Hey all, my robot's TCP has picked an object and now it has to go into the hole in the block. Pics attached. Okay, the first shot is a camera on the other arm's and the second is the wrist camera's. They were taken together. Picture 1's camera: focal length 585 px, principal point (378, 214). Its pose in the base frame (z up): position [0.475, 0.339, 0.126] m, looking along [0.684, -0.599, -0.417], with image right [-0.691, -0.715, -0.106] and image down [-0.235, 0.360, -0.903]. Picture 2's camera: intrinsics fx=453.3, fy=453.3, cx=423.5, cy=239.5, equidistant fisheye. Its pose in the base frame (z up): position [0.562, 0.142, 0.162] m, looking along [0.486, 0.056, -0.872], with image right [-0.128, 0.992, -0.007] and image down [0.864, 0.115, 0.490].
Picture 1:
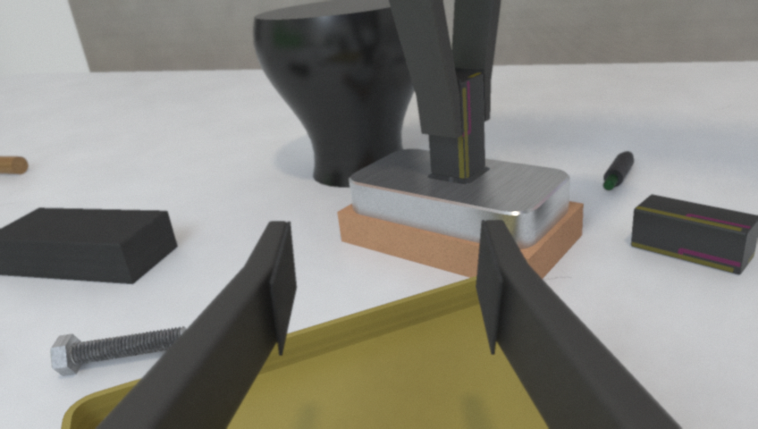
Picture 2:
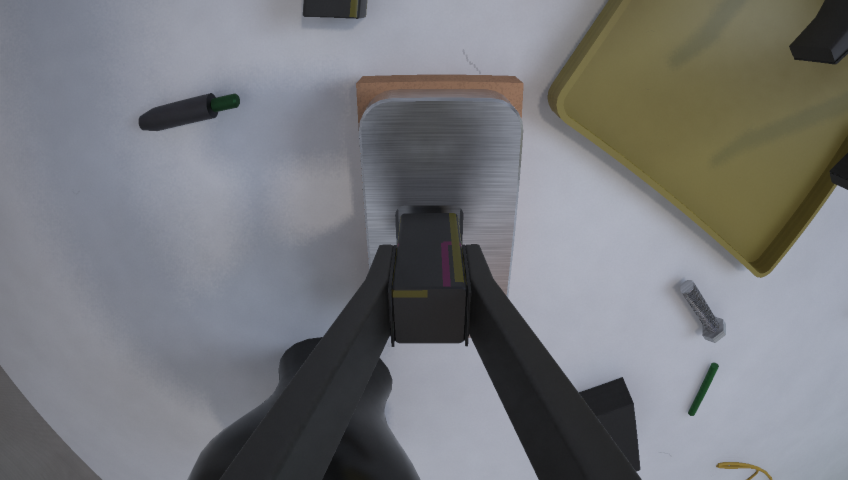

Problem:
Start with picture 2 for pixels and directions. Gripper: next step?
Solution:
It's lined up and straight, so guide it straight in.
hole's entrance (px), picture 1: (458, 172)
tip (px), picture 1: (458, 169)
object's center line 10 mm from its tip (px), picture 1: (457, 148)
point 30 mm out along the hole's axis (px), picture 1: (455, 106)
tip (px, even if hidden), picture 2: (429, 238)
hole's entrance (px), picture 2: (429, 235)
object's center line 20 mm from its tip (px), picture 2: (429, 271)
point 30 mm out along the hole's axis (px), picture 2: (429, 288)
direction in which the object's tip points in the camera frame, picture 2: [0.01, -0.49, 0.87]
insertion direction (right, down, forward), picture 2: [0.01, -0.49, 0.87]
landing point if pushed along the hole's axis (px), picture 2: (429, 236)
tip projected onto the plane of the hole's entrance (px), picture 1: (458, 172)
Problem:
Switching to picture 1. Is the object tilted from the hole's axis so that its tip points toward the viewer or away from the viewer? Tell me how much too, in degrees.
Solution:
0°
